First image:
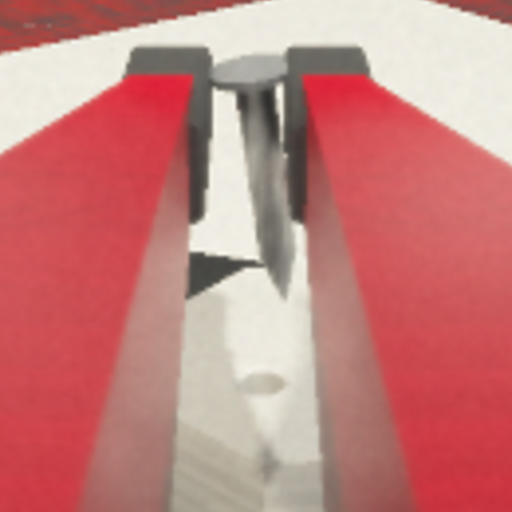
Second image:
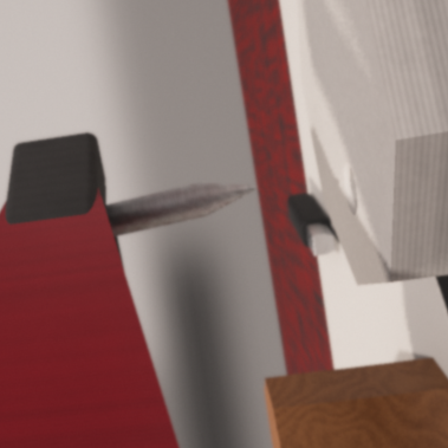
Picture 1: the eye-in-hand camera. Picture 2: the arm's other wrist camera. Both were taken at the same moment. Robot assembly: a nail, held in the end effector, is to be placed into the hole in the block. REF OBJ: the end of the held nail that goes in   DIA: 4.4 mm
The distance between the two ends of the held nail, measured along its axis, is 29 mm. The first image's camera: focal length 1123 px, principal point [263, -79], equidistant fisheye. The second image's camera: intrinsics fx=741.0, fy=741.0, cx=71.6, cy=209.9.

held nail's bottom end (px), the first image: [284, 300]
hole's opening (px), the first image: [261, 380]
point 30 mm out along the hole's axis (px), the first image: [252, 158]
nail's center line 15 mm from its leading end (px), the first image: [268, 185]
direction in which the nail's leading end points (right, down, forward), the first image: [0.13, 0.97, 0.19]
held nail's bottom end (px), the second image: [254, 187]
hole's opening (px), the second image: [349, 188]
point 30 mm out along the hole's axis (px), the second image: [118, 225]
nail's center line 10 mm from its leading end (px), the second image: [177, 205]
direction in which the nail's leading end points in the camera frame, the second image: [0.95, -0.22, -0.23]
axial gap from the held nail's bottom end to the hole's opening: 12 mm
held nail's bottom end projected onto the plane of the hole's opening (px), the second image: [351, 171]
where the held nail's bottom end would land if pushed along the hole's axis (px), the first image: [287, 381]

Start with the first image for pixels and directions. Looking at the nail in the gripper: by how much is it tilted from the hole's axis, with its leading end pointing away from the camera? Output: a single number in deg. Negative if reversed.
-1

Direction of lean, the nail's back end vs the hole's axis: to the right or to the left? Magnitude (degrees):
5° left

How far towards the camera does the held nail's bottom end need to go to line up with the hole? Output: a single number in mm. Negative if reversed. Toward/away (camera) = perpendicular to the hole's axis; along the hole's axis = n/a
-1

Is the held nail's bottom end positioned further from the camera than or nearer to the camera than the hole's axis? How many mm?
1 mm nearer

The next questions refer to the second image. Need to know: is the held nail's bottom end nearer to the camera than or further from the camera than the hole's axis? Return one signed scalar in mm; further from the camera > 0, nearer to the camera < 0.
-2

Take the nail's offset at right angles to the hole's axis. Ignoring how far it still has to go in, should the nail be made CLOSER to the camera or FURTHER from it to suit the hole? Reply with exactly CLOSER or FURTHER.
FURTHER
